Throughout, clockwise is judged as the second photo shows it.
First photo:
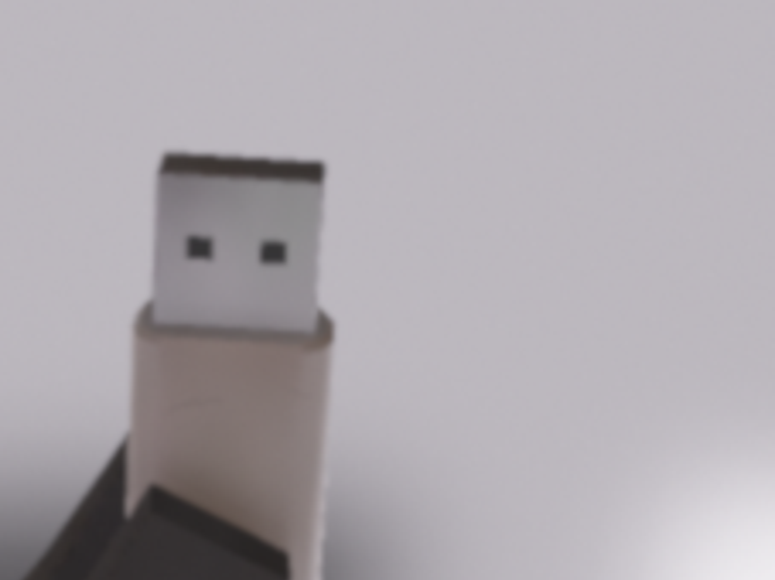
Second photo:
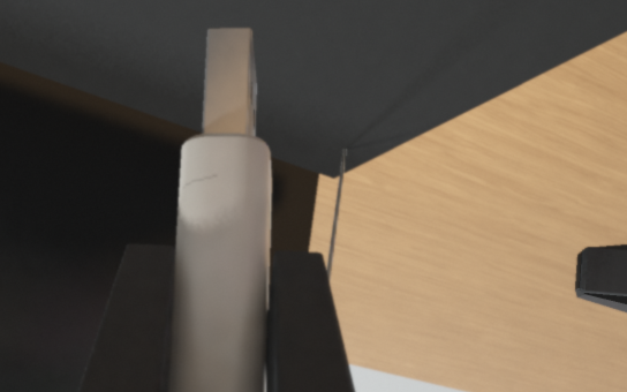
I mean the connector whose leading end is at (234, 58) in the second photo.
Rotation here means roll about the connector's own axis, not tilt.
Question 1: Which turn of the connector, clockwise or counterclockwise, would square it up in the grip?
Clockwise
